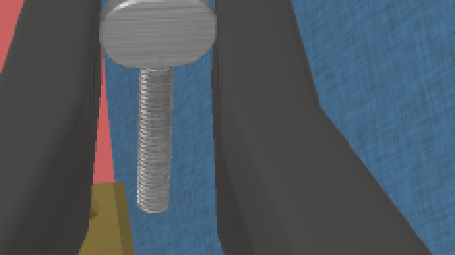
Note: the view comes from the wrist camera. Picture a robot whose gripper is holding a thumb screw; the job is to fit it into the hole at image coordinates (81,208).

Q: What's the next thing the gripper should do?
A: Shift the thumb screw 8.6 mm left and 1.0 mm toward the camera. Then slide it straight in.
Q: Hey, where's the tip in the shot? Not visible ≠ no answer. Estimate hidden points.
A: (153, 202)
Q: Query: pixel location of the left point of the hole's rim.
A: (62, 208)
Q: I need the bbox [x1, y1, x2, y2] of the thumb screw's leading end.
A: [137, 191, 169, 213]
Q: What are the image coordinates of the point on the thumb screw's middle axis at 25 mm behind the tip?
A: (157, 30)
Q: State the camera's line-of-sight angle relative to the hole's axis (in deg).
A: 48°
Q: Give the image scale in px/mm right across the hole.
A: 8.4
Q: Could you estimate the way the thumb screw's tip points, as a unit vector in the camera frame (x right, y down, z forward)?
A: [0.00, 0.86, 0.51]
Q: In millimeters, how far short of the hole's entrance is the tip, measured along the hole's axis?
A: 0.2 mm
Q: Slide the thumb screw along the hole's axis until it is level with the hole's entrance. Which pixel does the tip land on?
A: (153, 203)
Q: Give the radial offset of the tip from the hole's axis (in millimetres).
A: 8.7 mm
